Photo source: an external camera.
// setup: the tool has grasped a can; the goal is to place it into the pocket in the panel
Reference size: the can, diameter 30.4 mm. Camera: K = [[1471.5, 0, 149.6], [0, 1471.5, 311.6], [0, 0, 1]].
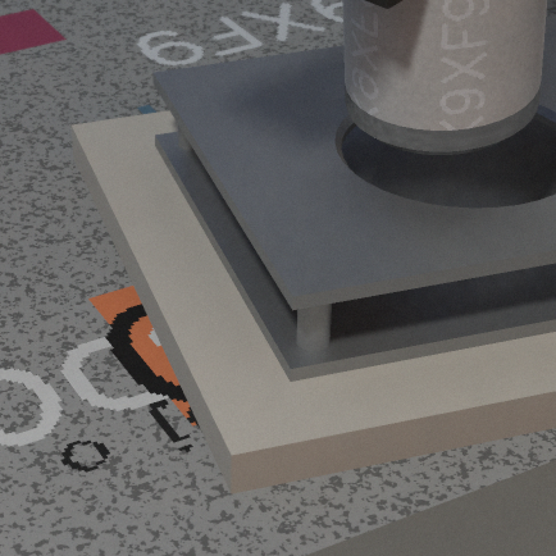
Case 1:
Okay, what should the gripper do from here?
Tilt the can's top 3° right and 6° to the far side, pivoting on its leading end. Move the can 3.7 mm right and 3.3 mm to the far side. Then slide it straight in.
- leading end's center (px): (441, 108)
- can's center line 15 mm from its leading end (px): (443, 26)
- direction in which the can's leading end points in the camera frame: [0.10, 0.76, 0.64]
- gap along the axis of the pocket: 7.8 mm
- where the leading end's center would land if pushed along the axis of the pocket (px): (436, 151)
